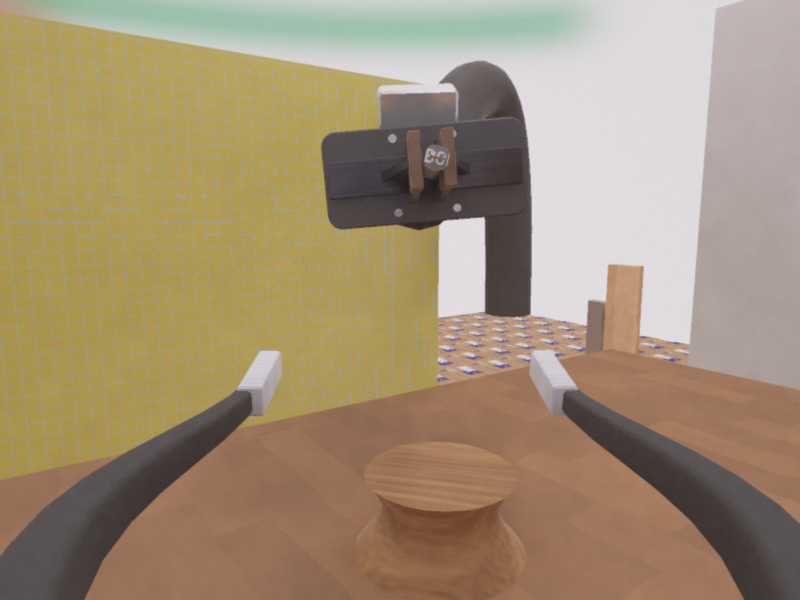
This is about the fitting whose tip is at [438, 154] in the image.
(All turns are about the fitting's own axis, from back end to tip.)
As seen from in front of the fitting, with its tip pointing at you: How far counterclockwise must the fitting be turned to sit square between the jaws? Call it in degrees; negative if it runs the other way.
17.3
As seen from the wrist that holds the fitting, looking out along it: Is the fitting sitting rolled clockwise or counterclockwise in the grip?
Counterclockwise
